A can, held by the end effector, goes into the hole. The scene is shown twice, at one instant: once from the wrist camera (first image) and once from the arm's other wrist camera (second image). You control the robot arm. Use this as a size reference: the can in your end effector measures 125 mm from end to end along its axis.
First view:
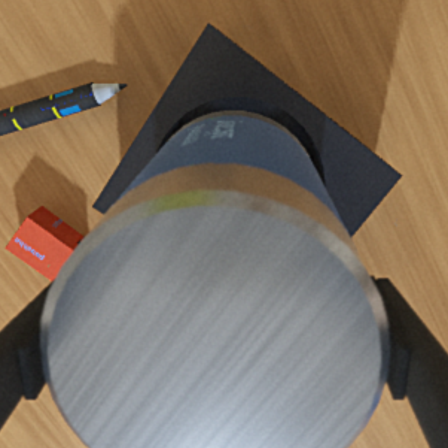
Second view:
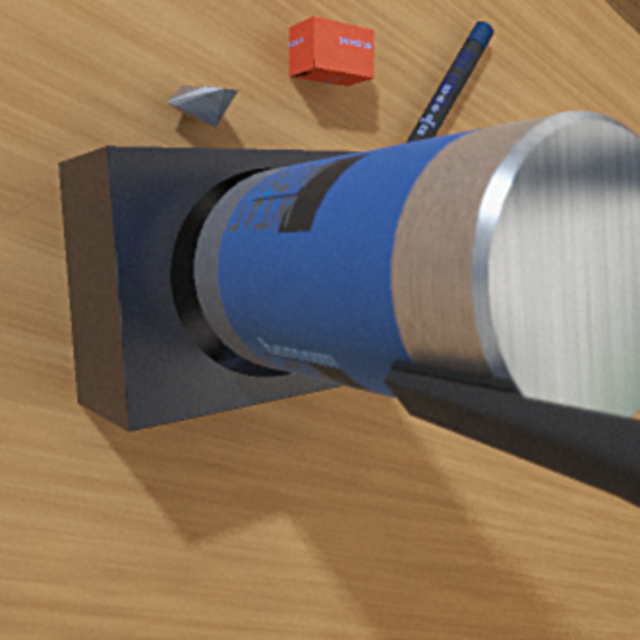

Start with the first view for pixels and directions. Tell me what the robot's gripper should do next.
It's lined up and straight, so guide it straight in.
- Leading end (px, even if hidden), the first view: (234, 196)
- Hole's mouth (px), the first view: (238, 188)
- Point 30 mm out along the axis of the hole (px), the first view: (235, 207)
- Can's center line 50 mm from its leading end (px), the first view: (229, 238)
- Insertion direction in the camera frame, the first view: [0.00, -0.38, 0.92]
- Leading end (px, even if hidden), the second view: (290, 268)
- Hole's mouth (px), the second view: (275, 272)
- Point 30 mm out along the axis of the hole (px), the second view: (323, 274)
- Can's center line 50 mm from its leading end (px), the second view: (380, 270)
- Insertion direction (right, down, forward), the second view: [-0.66, -0.01, 0.75]
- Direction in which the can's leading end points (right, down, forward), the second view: [-0.65, 0.00, 0.76]
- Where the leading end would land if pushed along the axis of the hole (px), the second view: (276, 268)
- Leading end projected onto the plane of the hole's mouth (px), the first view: (235, 191)
